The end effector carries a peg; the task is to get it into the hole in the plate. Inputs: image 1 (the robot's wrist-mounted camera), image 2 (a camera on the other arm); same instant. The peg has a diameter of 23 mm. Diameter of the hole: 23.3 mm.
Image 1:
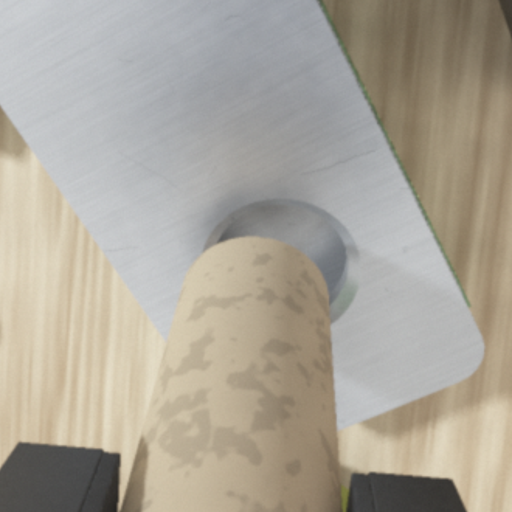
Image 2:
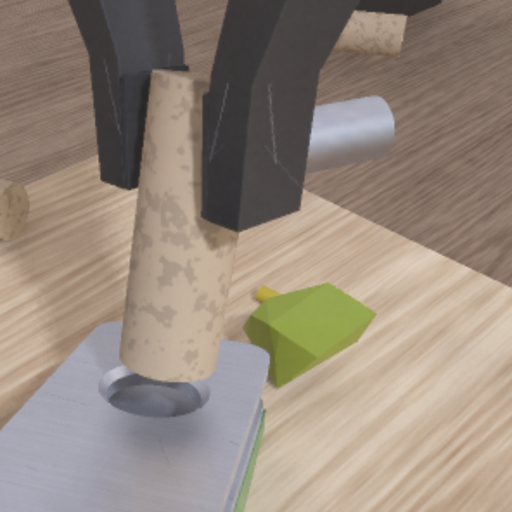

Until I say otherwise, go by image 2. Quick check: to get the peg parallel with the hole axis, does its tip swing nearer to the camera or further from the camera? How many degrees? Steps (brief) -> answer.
If it were straight, the peg would be seen about 63° from end-on
It's seen about 65° from end-on
Its rear end leans 65 - 63 = 2° further from the camera, so its tip points nearer to the camera
So: Further, 2°
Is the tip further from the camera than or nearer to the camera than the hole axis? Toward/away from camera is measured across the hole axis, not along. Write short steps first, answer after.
Image 2: tip at (167, 359), hole at (154, 388)
Image 1: tip at (254, 300), hole at (280, 272)
Let g be the gap along the axis, d the offset away from image 2's camera, and s the offset to the right in image 2
s ≈ 2.6 mm
In image 2 it looks 6.9 mm out along the axis: 0.88 g + 0.48 d = 6.9
In image 1 it looks -3.9 mm across the axis (right is positive): 0.67 d - 0.75 s = -3.9
Solving: g = 9.4 mm, d = -2.9 mm
So: Nearer
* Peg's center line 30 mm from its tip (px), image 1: (238, 455)
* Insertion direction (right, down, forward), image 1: [0.01, -0.37, 0.93]
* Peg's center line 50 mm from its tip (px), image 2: (198, 145)
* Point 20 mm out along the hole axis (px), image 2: (160, 313)
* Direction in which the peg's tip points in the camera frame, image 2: [-0.13, 0.92, 0.38]
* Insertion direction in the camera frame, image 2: [-0.07, 0.91, 0.40]
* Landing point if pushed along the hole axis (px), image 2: (164, 395)
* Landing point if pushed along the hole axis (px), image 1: (257, 269)
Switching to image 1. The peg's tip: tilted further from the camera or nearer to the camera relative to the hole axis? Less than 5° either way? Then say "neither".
neither
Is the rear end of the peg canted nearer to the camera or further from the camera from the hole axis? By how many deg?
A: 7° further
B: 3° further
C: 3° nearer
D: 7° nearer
B
